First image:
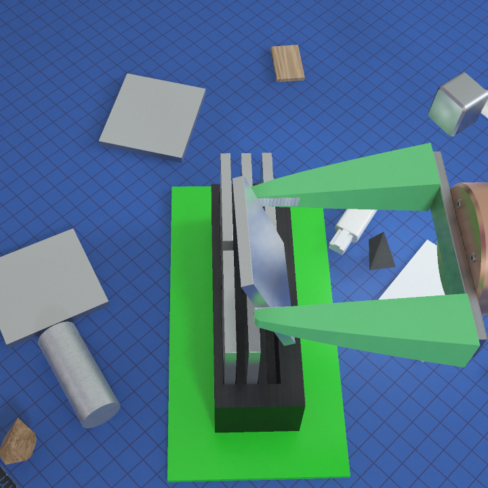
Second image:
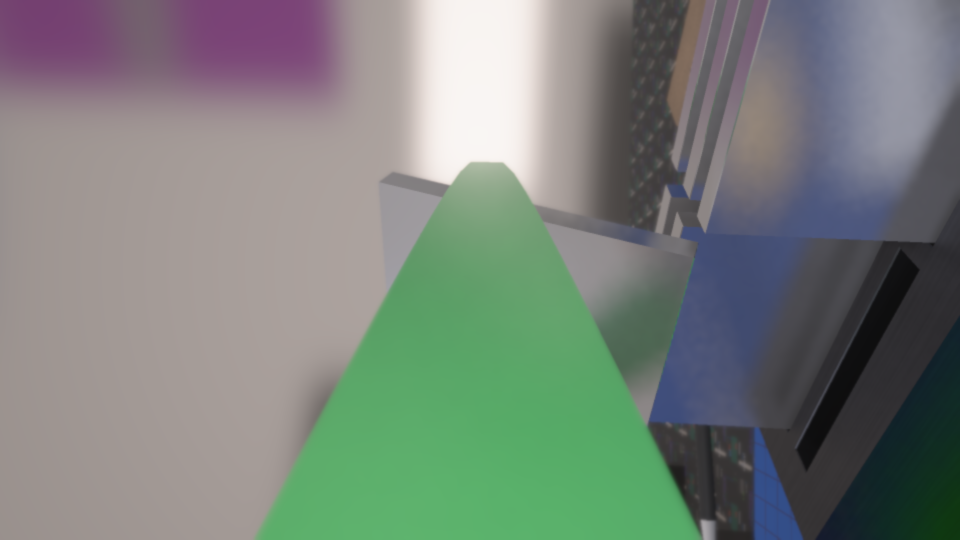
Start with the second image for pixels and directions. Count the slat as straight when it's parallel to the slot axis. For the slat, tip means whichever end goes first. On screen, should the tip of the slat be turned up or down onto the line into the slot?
up

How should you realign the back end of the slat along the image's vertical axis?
Tilt it down

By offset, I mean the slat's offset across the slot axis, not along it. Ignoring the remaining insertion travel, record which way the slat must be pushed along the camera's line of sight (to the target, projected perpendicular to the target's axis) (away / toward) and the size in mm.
Away, 6 mm

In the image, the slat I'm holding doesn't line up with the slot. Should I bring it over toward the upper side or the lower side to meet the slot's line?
upper

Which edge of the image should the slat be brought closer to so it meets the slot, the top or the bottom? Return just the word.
top

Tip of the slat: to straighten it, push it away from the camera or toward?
Away

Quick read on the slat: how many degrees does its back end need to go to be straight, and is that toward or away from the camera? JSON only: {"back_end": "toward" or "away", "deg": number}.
{"back_end": "toward", "deg": 15}
